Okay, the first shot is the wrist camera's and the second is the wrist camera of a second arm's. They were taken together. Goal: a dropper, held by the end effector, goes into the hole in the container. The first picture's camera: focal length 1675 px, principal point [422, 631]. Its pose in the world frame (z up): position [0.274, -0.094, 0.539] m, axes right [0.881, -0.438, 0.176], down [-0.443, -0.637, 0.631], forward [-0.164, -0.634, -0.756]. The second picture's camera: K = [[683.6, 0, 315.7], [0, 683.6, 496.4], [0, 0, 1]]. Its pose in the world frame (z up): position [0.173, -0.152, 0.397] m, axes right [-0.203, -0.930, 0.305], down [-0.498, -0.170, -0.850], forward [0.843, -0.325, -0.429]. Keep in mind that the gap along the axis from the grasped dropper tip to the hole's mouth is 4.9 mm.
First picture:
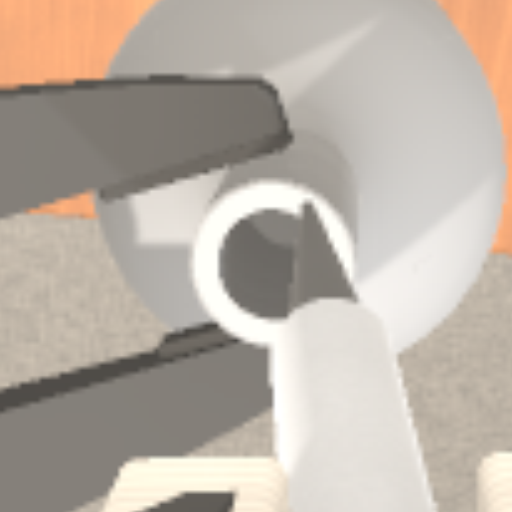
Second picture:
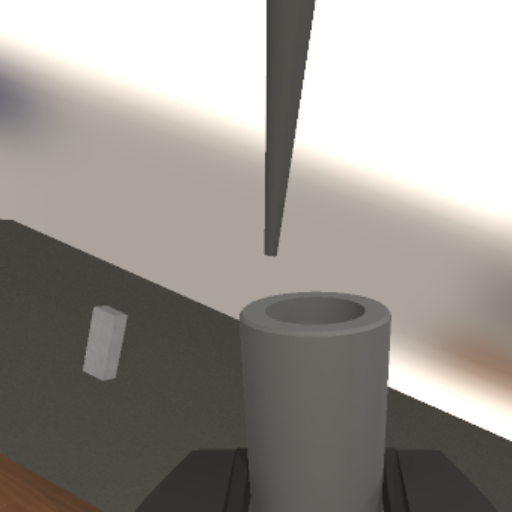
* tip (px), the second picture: [270, 255]
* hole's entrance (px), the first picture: [273, 265]
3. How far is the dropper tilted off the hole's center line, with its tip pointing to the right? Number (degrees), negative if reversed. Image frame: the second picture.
-7
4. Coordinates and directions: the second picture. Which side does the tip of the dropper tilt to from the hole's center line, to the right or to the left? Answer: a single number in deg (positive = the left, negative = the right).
7
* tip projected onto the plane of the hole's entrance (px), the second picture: [272, 297]
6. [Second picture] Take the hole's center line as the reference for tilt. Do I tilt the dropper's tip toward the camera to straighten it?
No.
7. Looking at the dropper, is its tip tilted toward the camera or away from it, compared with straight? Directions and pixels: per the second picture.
toward
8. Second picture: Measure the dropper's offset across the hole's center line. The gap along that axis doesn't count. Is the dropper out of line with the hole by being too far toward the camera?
No
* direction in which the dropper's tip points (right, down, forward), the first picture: [-0.10, -0.49, 0.87]
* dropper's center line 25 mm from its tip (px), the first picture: [320, 286]
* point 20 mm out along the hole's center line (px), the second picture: [313, 106]
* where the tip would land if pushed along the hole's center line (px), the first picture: [309, 200]
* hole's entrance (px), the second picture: [315, 309]
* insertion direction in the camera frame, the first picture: [-0.03, -0.40, 0.92]
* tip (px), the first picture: [307, 208]
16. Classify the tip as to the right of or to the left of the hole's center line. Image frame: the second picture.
left
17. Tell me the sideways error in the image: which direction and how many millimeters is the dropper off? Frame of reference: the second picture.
Left, 5.0 mm
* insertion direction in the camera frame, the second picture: [0.01, 0.86, 0.51]
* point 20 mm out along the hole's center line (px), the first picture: [262, 307]
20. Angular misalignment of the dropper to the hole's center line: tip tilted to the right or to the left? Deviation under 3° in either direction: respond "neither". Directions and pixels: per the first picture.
left
